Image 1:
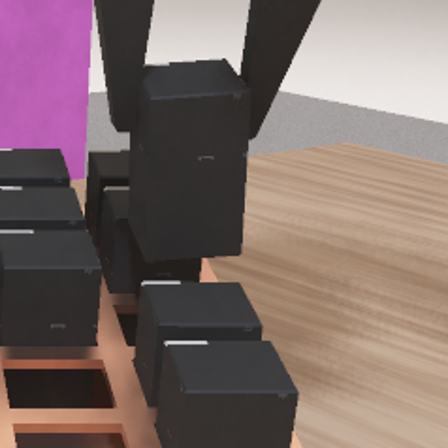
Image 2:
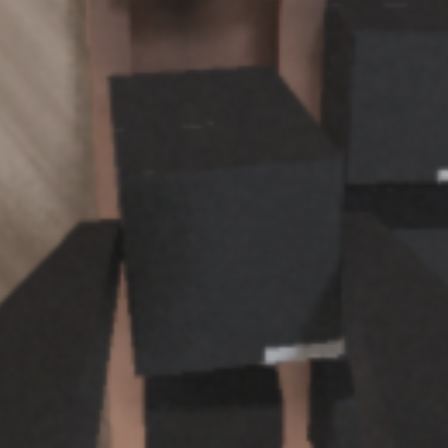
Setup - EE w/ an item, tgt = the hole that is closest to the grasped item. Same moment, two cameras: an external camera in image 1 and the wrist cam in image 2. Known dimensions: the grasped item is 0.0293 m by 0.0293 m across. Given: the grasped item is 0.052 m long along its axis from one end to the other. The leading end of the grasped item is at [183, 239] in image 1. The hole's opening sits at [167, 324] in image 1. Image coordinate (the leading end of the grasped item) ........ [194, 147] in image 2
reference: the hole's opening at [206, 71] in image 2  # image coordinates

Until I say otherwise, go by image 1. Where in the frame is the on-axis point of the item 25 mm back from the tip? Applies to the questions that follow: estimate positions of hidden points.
[186, 163]
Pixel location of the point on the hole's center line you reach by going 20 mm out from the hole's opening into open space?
[173, 266]
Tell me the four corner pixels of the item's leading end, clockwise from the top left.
[130, 224], [217, 217], [238, 255], [147, 262]
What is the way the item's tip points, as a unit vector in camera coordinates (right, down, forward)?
[0.04, 0.85, 0.53]
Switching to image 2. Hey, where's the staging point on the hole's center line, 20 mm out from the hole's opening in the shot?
[211, 103]
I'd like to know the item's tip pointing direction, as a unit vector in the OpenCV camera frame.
[-0.16, -0.35, 0.92]
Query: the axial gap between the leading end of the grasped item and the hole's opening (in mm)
26 mm
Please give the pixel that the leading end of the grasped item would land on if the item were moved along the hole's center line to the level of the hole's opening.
[189, 100]
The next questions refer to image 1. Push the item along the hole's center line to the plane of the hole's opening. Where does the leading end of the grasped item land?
[175, 316]
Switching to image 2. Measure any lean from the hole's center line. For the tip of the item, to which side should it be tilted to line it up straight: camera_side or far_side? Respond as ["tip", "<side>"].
["tip", "camera_side"]
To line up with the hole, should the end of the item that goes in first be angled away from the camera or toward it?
toward
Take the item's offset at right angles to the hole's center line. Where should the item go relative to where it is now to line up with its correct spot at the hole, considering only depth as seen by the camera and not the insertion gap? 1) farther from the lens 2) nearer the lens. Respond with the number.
2
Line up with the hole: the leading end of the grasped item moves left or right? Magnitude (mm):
Right, 4 mm
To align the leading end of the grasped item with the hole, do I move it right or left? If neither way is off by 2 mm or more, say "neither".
Right
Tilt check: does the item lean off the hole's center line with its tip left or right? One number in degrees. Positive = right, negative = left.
-4.5
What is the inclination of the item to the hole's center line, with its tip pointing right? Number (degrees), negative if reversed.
-4.5
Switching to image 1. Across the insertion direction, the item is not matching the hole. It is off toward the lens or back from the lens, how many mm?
Back from the lens, 7 mm.
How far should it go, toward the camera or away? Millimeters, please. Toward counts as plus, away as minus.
+7 mm
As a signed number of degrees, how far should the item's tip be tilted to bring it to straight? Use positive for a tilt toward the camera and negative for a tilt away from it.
+3.6°
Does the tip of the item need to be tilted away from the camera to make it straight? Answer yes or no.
no
